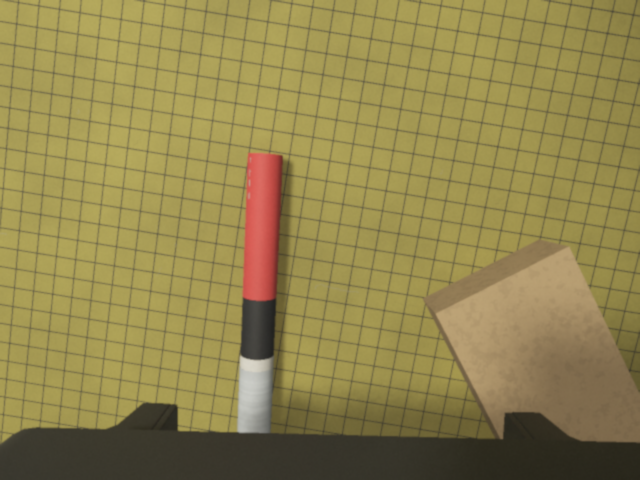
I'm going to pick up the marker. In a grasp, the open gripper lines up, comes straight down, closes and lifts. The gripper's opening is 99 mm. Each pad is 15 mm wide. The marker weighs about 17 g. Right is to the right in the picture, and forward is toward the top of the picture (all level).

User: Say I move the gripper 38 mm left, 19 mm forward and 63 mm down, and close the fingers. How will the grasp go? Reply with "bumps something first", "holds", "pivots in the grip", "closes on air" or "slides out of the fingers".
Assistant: closes on air

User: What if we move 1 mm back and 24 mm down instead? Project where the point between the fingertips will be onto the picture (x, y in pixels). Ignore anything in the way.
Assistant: [337, 395]

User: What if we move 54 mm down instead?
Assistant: [336, 362]

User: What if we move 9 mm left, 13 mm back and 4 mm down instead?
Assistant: [311, 462]

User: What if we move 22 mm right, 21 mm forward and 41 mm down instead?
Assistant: [392, 322]

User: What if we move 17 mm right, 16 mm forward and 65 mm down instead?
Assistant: [374, 318]

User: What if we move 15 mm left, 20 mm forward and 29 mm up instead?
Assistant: [281, 414]
